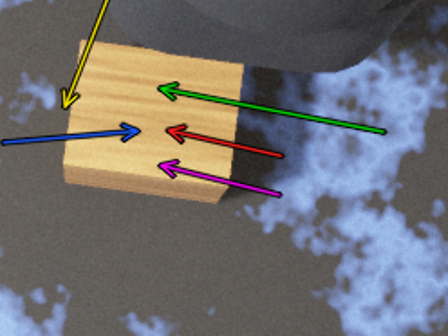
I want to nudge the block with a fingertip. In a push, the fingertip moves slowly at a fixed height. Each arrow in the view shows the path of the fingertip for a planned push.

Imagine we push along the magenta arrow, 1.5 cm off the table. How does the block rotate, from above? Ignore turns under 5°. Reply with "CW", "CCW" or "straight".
CW
